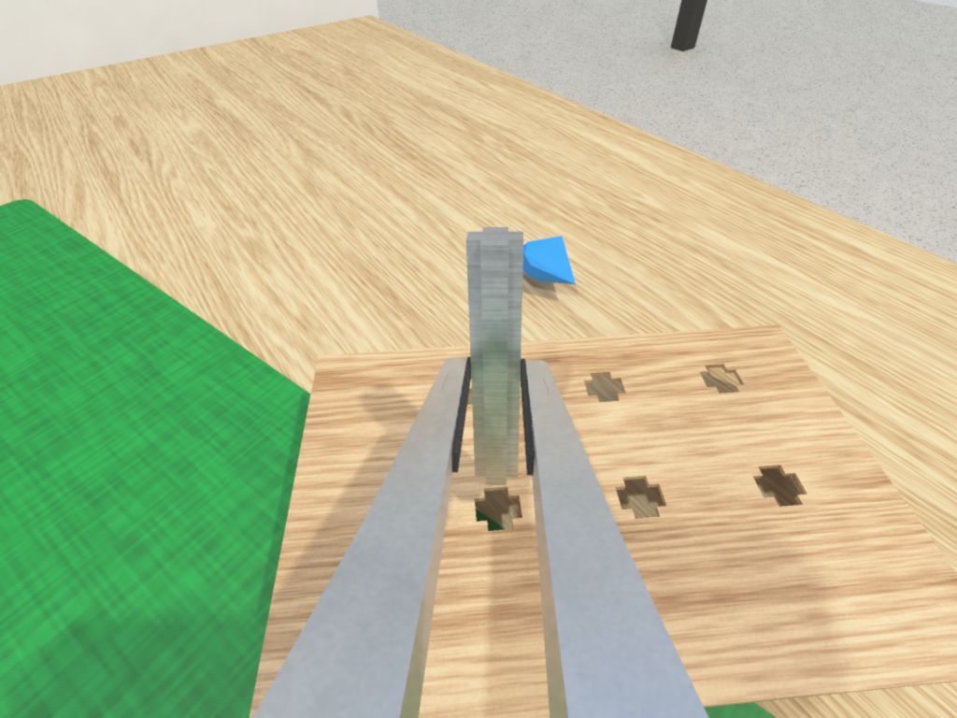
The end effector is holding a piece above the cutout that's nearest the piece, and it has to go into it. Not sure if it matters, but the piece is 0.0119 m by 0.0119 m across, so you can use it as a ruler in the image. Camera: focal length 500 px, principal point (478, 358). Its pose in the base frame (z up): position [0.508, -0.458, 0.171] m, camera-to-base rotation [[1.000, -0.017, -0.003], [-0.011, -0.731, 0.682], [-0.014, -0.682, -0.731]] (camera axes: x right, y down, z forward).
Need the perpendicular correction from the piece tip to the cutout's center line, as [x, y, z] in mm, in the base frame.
[0.5, -4.5, 0.0]
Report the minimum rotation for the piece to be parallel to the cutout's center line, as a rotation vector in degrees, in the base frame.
[15, 0, 0]
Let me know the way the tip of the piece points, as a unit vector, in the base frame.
[0.01, -0.27, -0.96]
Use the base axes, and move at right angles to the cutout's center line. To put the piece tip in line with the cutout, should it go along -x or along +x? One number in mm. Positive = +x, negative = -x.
0.5
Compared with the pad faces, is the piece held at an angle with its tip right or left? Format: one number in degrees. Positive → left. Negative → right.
-2
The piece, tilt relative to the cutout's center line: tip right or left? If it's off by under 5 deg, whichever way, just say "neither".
neither
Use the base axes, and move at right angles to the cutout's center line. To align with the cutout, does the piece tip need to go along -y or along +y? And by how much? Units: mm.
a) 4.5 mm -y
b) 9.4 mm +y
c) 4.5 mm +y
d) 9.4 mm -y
a
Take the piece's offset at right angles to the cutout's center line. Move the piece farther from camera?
No
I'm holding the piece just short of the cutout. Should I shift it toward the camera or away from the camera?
I should shift it toward the camera.
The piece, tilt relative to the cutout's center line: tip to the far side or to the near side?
near side
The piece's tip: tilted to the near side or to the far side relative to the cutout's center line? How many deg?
15 deg to the near side
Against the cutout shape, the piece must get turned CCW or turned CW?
CCW
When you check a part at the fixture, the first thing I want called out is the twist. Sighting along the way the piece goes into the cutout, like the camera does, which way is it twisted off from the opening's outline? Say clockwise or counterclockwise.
clockwise
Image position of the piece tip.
(496, 469)
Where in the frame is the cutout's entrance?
(498, 508)
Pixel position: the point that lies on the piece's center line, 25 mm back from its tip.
(496, 397)
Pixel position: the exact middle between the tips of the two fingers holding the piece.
(496, 365)
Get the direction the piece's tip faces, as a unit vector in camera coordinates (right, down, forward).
[0.02, 0.85, 0.52]
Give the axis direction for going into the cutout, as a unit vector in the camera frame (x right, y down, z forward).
[0.01, 0.68, 0.73]
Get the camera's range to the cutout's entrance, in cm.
15.4 cm
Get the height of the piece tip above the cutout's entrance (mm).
14.3
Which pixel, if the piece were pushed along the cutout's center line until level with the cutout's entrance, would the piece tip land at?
(496, 494)
